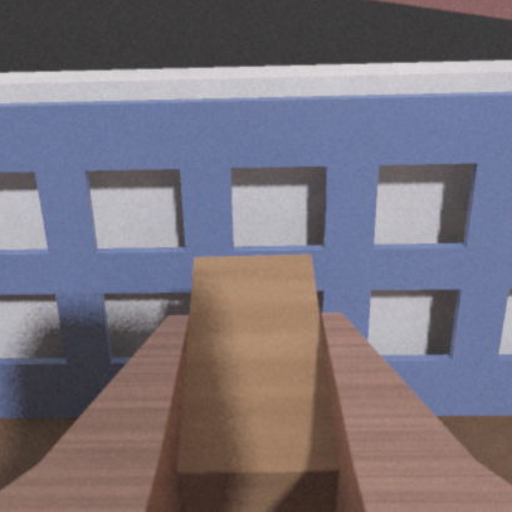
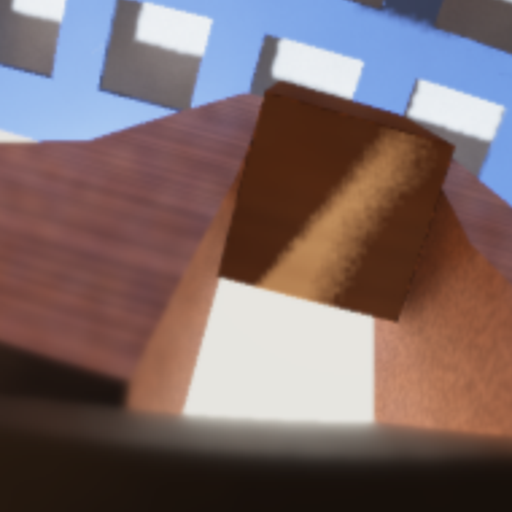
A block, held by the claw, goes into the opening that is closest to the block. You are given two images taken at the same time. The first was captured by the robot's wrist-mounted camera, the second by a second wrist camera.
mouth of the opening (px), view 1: (279, 210)
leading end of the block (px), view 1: (253, 295)
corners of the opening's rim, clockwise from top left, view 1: (230, 167), (327, 166), (325, 250), (233, 251)
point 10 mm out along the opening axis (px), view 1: (281, 235)
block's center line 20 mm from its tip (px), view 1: (256, 409)
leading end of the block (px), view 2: (324, 156)
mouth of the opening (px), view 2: (300, 95)
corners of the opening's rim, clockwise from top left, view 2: (264, 33), (364, 62), (334, 155), (239, 128)
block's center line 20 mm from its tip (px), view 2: (328, 184)
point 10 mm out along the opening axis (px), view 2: (296, 110)
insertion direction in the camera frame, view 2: [-0.02, -0.43, 0.91]
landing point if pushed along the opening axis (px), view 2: (327, 103)
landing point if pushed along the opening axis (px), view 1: (253, 210)

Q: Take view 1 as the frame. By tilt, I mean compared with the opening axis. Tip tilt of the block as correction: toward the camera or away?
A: As correction, the tip should be tilted 11.7° away from the camera.

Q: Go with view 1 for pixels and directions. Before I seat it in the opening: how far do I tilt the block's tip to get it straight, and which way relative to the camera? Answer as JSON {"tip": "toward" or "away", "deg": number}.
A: {"tip": "away", "deg": 11.7}

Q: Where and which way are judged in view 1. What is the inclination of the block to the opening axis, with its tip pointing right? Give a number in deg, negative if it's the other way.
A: -0.3

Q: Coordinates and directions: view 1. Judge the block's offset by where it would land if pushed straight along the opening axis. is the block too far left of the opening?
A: yes

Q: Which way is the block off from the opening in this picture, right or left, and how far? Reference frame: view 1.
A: Left, 5.1 mm

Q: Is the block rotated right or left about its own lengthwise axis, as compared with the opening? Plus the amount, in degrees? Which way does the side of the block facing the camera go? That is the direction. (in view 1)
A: 0.3° left
